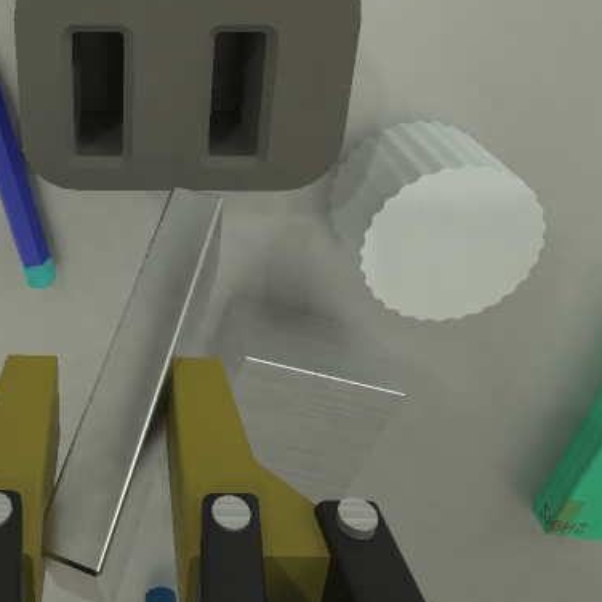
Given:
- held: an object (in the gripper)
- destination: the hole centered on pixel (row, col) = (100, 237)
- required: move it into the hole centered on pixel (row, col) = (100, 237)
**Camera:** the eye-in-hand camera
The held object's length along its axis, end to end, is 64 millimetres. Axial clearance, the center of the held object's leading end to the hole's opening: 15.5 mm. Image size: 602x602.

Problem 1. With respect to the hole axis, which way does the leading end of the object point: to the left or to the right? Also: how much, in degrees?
Right, 27°
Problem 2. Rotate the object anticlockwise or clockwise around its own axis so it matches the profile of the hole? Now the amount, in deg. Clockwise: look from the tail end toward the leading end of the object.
Anticlockwise, 1°
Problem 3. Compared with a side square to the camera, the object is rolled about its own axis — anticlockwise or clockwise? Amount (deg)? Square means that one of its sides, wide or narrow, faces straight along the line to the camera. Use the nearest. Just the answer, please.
Anticlockwise, 9°
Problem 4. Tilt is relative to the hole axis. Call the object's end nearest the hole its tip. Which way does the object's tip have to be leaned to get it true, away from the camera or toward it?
Away
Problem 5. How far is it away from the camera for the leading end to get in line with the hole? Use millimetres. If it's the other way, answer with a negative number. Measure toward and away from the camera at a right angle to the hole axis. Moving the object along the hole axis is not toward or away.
-18.2
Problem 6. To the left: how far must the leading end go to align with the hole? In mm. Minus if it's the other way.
-15.4
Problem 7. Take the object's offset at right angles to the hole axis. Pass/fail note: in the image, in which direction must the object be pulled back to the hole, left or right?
Right
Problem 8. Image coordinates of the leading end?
(196, 231)
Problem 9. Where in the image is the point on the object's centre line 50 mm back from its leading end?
(108, 486)
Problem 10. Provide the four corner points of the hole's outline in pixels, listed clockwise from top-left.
(216, 34), (269, 34), (257, 160), (208, 160)
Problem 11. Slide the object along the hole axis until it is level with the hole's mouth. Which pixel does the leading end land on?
(189, 195)
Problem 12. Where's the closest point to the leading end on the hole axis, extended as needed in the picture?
(250, 128)
